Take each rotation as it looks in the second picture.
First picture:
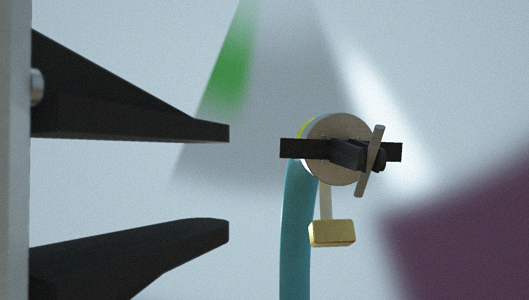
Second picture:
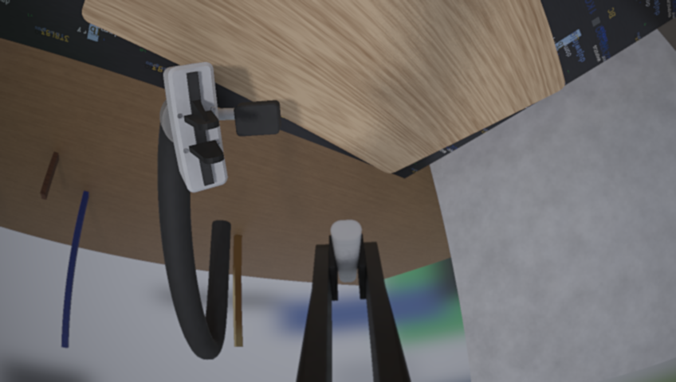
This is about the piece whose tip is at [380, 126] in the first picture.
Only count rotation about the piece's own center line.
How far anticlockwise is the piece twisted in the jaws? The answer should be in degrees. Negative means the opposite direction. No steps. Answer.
0
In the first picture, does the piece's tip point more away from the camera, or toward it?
Toward
